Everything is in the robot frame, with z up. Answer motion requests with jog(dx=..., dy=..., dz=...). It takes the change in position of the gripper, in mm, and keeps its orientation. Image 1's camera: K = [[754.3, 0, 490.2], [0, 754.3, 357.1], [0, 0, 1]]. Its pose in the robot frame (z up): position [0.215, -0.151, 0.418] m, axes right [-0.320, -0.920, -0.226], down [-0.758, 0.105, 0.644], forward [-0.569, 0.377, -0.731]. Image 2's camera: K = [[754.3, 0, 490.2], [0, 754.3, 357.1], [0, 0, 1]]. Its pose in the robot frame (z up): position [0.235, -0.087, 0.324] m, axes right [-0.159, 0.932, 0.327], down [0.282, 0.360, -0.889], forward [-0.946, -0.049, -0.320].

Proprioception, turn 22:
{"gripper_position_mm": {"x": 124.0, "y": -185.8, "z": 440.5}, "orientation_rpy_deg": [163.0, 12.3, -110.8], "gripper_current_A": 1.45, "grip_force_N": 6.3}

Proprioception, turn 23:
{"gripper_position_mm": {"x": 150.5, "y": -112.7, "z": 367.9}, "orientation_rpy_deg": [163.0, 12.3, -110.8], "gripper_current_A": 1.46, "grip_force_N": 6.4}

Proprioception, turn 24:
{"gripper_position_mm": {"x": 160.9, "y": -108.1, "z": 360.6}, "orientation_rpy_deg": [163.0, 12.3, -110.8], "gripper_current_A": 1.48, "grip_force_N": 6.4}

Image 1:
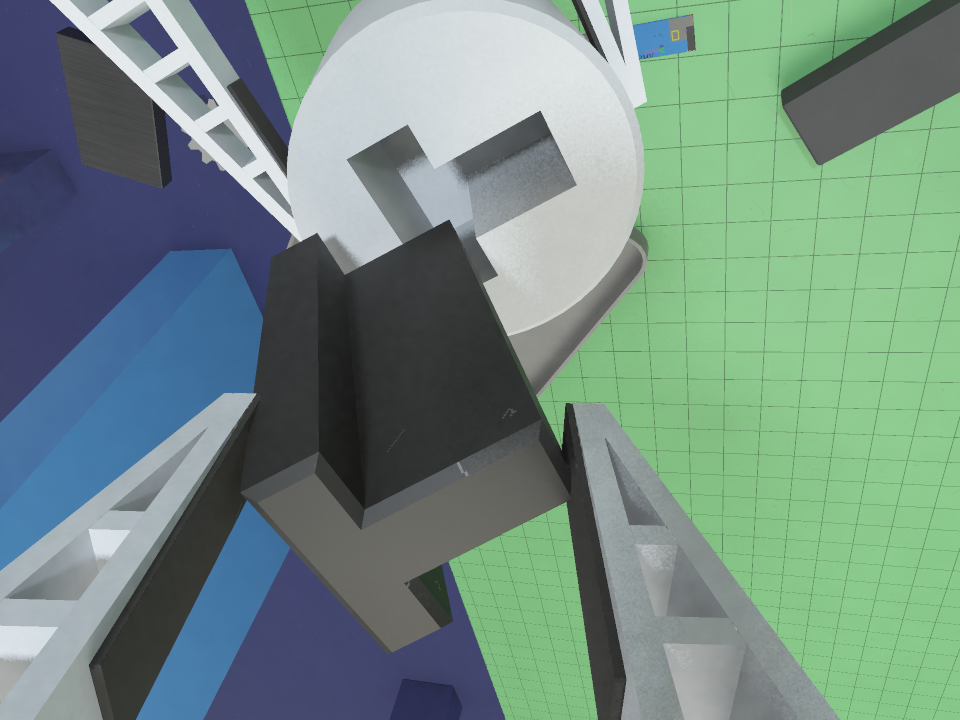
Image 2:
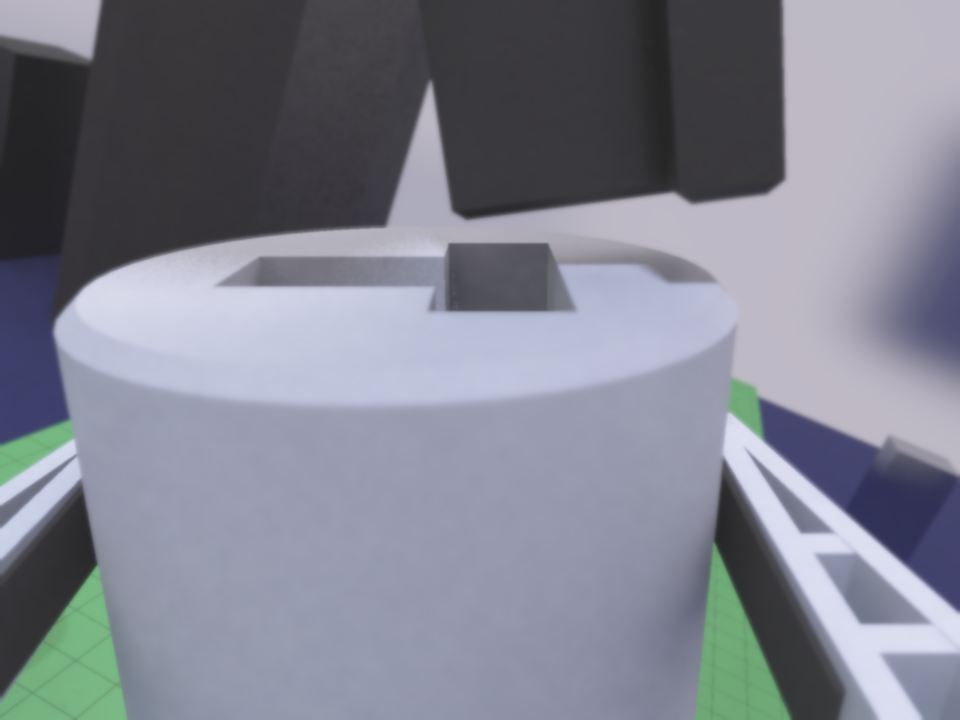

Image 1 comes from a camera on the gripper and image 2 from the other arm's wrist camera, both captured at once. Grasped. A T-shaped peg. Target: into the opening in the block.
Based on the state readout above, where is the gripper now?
{"x": 160.9, "y": -108.1, "z": 360.6}
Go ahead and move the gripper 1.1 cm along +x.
jog(dx=11.0, dy=0.0, dz=0.0)
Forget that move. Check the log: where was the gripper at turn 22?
{"x": 124.0, "y": -185.8, "z": 440.5}
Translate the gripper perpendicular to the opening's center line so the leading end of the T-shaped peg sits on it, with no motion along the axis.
jog(dx=7.6, dy=-18.1, dz=-6.5)
